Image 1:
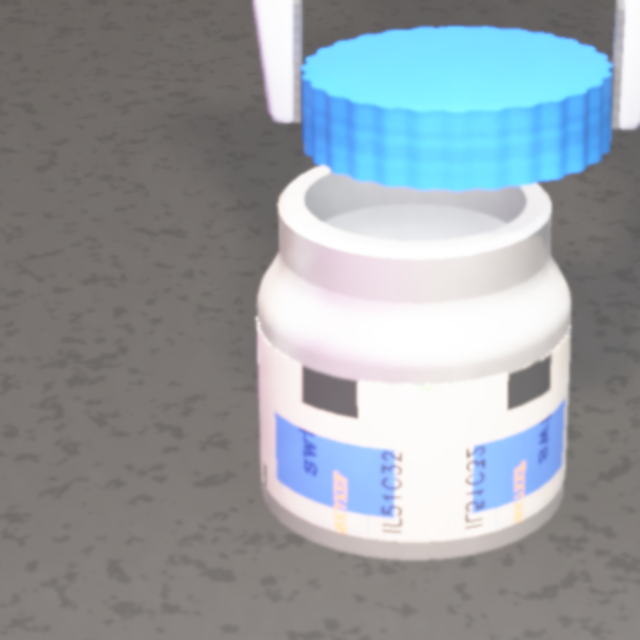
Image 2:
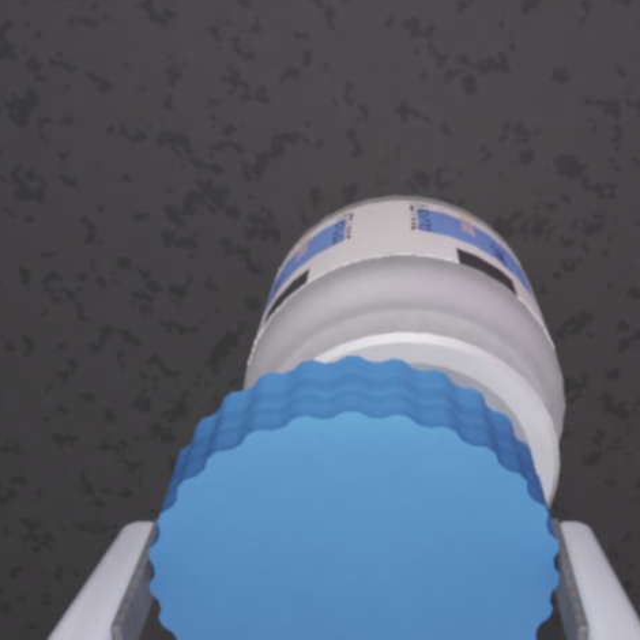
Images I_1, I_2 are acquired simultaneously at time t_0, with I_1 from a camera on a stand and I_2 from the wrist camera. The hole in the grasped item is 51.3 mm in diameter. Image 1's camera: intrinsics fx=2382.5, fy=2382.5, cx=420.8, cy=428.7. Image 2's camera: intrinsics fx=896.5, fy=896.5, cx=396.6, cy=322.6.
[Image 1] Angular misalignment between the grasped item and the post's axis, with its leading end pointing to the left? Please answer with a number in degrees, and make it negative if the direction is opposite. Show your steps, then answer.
Leading end at [456, 141]
10 mm back along its center line: [456, 87]
If it were straight, that would be at [457, 88]
The difference has a component of 1.1 px to the left
At about 5.59 px/mm, that's 1.1 / 5.59 = 0.2 mm
Its tail end leans asin(0.2 / 10) = 1° that way, so its leading end points to the right
Answer: -1
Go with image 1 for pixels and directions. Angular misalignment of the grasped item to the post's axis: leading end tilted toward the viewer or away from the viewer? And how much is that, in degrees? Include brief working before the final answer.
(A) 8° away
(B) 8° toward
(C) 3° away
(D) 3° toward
If it were straight, the grasped item would be seen about 70° from end-on
It's seen about 73° from end-on
Its tail end leans 73 - 70 = 3° away from the viewer, so its leading end points toward the viewer
Answer: D
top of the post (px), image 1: [415, 198]
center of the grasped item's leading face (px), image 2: [357, 517]
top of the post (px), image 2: [405, 475]
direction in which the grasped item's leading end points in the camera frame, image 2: [-0.03, -0.46, 0.89]
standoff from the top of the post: 11.2 mm
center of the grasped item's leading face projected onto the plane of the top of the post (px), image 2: [359, 474]
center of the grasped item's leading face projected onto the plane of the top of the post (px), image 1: [455, 199]
